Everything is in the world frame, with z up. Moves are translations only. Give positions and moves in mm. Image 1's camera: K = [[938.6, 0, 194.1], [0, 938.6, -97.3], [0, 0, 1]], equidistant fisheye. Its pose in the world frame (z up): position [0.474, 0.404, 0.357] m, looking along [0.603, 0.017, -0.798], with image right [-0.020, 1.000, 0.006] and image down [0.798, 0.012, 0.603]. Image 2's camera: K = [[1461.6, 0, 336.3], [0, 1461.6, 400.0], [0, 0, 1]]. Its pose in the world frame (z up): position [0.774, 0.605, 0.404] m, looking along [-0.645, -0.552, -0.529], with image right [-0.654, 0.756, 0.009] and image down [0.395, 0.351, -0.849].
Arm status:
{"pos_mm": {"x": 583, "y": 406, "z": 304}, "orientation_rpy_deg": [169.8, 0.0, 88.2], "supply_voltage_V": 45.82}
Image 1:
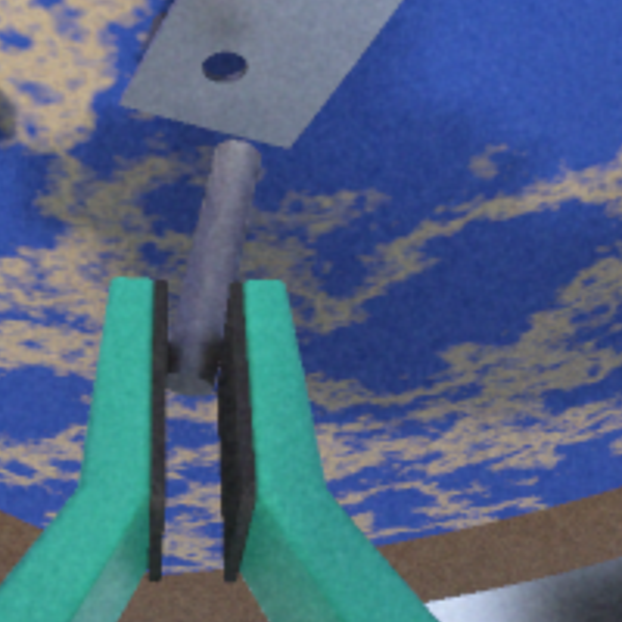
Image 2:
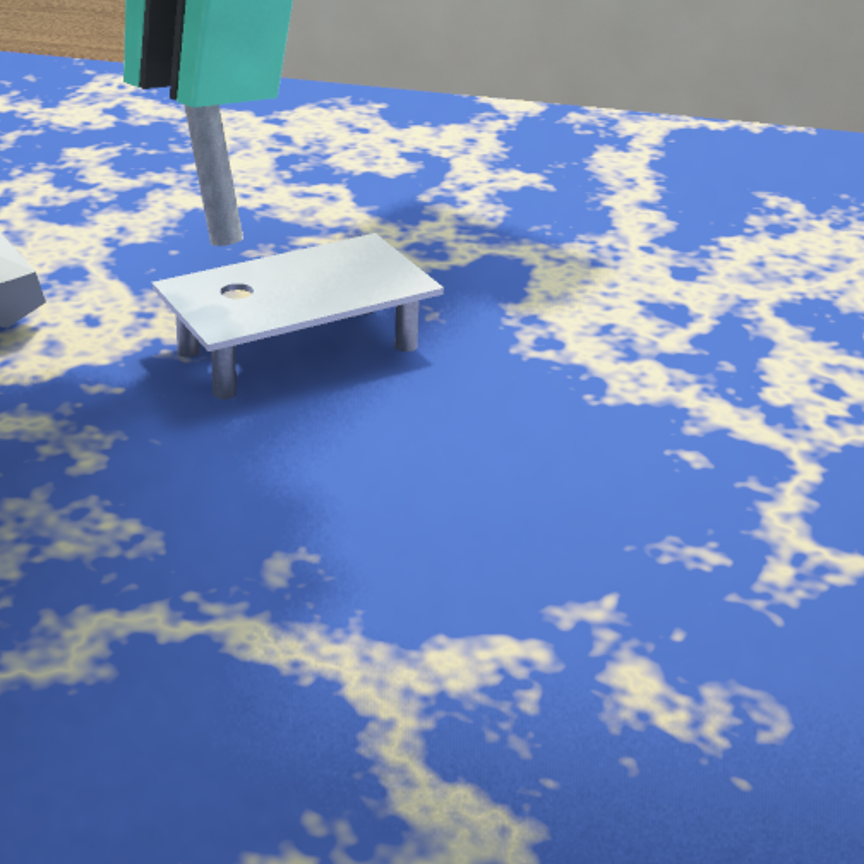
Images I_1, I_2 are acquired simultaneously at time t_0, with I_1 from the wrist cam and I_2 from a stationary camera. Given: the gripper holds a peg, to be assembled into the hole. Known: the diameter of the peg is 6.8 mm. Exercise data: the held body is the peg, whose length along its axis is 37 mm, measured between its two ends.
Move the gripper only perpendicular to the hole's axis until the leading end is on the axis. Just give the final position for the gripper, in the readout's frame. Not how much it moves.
{"x": 579, "y": 404, "z": 304}
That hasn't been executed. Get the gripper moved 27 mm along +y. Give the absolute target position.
{"x": 583, "y": 433, "z": 304}
